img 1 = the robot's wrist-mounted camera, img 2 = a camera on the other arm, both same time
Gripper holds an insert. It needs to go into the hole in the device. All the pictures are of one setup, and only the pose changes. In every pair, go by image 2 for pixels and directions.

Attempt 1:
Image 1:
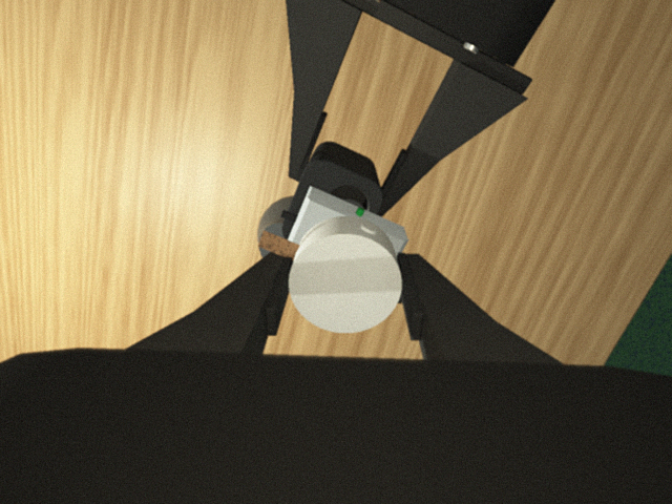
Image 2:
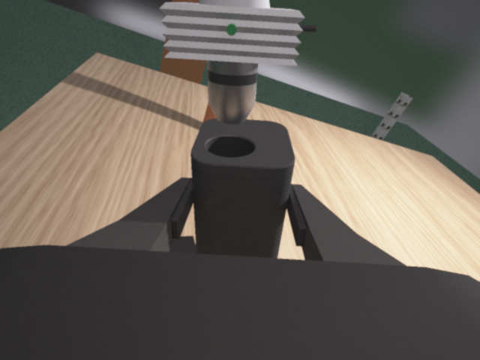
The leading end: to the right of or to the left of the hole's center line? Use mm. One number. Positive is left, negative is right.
0.0
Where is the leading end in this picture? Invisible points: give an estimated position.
[231, 118]
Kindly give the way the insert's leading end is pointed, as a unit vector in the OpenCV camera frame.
[-0.05, 0.83, 0.55]
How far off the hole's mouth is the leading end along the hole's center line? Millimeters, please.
9.4 mm

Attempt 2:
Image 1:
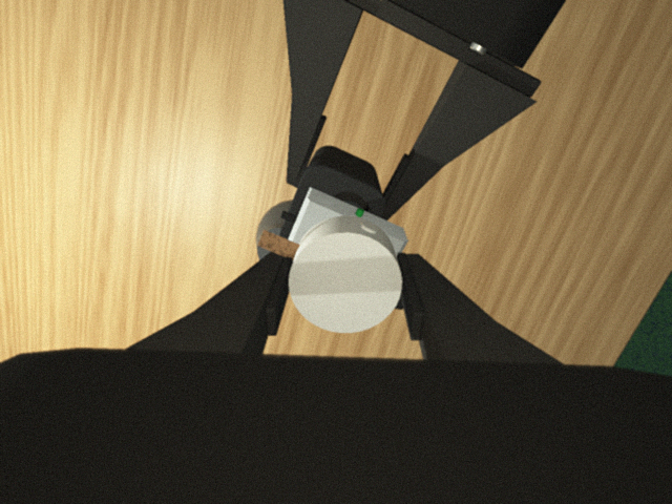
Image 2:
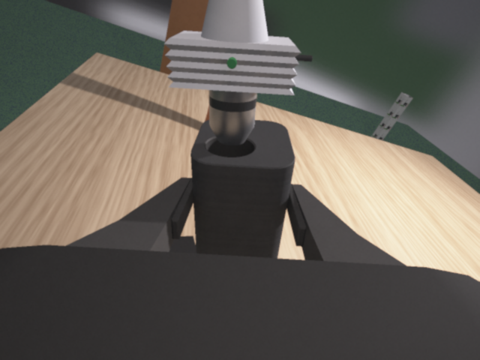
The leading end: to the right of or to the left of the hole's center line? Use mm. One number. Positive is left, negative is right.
-0.3
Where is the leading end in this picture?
[231, 139]
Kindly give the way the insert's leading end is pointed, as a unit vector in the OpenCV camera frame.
[-0.05, 0.83, 0.56]
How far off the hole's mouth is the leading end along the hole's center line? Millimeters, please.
2.0 mm
